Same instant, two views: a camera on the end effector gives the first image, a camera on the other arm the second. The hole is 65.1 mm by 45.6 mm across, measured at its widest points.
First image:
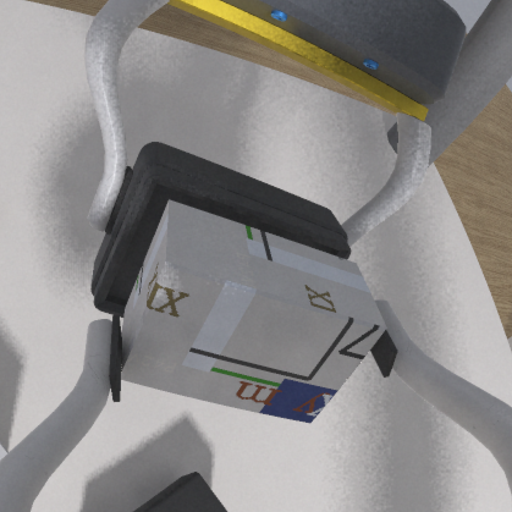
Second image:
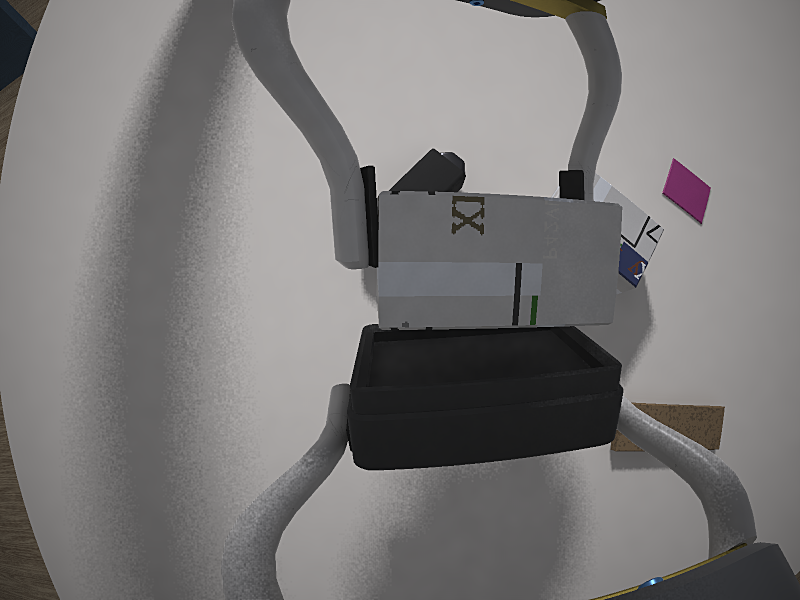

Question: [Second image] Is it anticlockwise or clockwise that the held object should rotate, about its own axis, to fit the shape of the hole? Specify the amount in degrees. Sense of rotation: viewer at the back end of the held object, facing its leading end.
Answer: 3° clockwise

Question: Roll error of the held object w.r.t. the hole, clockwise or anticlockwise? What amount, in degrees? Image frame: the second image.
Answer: 3° anticlockwise

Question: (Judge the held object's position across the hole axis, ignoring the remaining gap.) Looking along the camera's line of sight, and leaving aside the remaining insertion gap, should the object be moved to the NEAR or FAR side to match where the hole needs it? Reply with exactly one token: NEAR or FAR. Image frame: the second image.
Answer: FAR

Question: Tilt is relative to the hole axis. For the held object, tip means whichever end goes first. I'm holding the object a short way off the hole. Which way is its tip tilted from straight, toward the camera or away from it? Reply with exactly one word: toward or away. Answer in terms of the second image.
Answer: toward

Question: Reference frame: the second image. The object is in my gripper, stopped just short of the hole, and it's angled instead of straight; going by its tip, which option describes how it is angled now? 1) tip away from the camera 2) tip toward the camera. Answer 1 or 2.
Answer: 2

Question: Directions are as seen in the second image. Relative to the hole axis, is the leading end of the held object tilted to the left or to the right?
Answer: Left

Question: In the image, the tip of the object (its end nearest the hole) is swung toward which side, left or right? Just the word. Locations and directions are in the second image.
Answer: left

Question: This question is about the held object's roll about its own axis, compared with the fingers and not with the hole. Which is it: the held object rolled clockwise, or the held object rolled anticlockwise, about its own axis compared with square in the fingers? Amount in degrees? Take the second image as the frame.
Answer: 21° clockwise

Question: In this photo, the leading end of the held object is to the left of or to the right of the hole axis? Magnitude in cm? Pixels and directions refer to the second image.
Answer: 0.20 cm right

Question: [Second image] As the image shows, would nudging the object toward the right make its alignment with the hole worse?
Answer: Yes

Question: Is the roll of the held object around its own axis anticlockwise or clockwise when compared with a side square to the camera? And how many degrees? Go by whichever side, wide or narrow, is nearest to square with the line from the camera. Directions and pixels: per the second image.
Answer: 16° anticlockwise
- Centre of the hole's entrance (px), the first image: (223, 280)
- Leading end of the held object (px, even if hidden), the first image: (240, 285)
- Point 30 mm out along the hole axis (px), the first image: (238, 343)
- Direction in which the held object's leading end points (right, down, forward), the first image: [0.03, -0.50, 0.86]
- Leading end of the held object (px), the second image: (484, 309)
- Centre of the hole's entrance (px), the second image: (477, 343)
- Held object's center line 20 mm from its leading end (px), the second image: (487, 236)
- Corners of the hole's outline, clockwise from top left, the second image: (373, 326), (551, 315), (609, 362), (364, 383)
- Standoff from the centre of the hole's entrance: 1.29 cm
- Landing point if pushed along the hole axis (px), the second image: (484, 352)
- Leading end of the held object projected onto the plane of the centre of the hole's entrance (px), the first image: (233, 261)
